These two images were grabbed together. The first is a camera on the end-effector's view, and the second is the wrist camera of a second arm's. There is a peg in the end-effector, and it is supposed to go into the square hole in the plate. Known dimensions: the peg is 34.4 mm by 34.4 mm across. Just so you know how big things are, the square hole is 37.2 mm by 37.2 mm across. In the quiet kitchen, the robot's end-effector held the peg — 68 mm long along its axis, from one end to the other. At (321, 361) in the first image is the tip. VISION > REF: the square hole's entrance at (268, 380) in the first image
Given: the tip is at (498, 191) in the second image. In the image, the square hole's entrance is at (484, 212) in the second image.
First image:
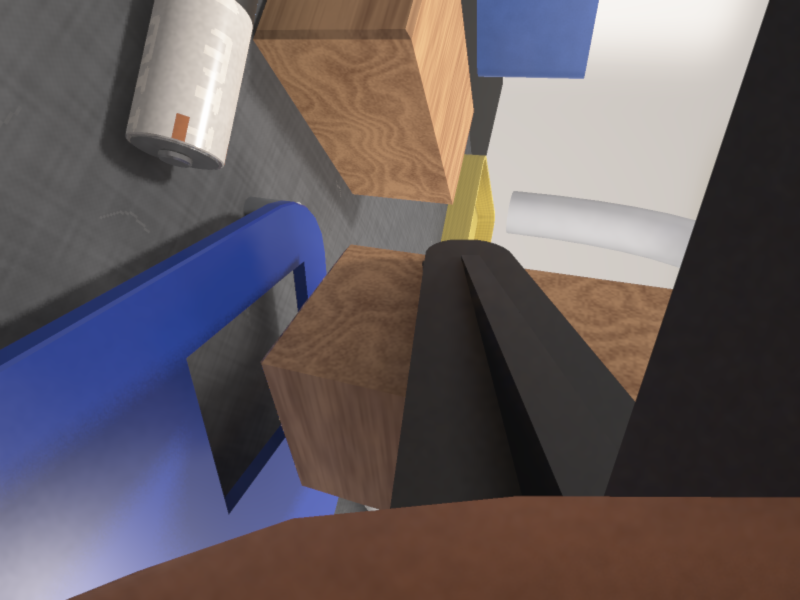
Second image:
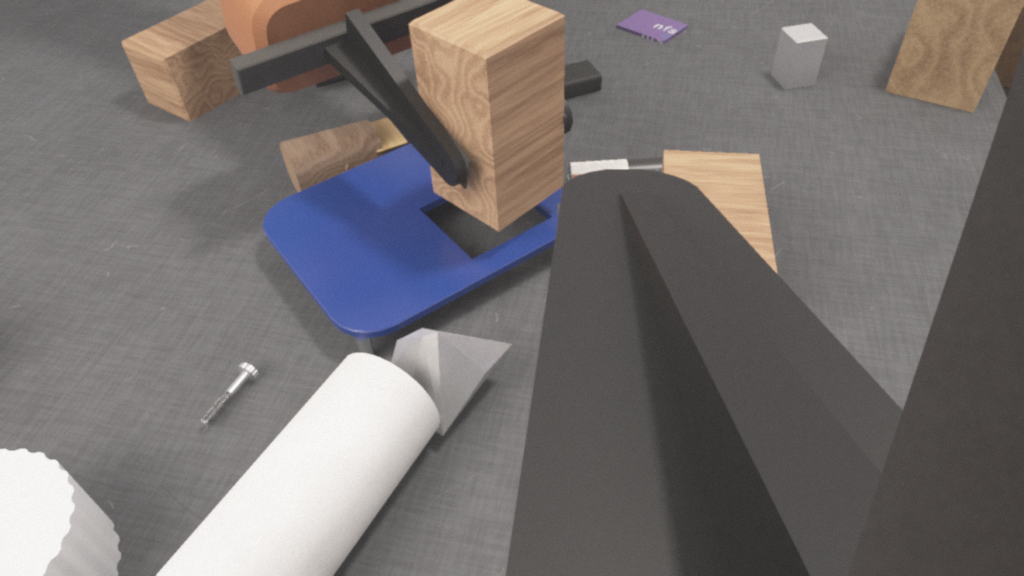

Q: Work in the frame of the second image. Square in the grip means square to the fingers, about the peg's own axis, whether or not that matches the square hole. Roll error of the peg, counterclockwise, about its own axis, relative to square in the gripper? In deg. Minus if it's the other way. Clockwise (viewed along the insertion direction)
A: 9.6

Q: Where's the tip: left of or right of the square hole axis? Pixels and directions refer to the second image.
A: Right

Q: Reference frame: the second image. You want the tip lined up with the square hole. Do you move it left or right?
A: Left

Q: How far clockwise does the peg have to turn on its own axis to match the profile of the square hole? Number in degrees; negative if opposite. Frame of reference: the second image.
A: 9.6

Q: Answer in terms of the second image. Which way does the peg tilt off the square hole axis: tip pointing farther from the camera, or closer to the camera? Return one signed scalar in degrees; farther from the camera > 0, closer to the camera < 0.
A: 0.0

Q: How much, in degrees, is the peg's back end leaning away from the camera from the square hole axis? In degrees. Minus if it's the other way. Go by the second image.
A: 0.0

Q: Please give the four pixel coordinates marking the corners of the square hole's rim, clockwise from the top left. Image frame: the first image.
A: (186, 358), (304, 261), (317, 393), (228, 515)

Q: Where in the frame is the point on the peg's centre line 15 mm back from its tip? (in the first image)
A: (392, 377)

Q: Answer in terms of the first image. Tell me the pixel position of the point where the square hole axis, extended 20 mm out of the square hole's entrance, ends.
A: (359, 402)

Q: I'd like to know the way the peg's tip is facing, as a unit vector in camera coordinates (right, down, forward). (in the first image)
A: [-0.94, -0.16, 0.29]

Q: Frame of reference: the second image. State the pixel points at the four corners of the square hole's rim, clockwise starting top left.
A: (418, 208), (496, 171), (552, 217), (472, 259)

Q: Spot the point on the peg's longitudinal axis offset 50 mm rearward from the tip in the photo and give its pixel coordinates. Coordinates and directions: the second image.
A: (490, 70)

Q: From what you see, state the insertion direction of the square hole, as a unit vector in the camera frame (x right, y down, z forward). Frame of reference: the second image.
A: [0.05, 0.70, 0.71]

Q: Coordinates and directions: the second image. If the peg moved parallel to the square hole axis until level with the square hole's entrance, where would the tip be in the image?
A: (500, 212)

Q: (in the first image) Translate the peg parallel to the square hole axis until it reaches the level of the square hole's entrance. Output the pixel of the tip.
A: (275, 351)
